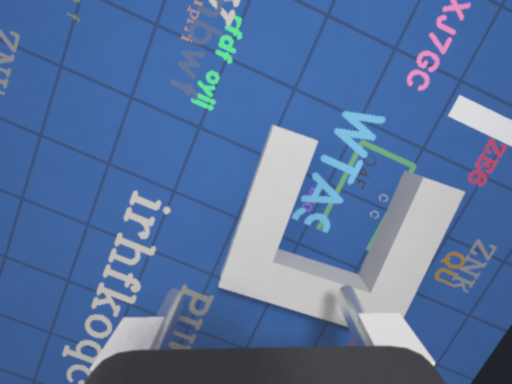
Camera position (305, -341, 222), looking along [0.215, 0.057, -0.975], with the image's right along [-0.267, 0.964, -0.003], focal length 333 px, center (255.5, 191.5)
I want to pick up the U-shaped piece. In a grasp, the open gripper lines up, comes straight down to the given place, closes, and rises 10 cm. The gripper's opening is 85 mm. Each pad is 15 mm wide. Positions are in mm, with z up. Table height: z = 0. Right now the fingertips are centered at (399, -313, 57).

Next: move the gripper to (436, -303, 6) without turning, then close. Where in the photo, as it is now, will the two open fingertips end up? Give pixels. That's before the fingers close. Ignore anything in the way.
(200, 309) and (318, 307)

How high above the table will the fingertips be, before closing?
6 mm

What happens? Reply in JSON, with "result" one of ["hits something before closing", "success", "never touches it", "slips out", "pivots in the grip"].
{"result": "hits something before closing"}

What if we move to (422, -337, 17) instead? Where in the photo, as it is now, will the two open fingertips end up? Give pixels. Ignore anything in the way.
(153, 289) and (278, 287)
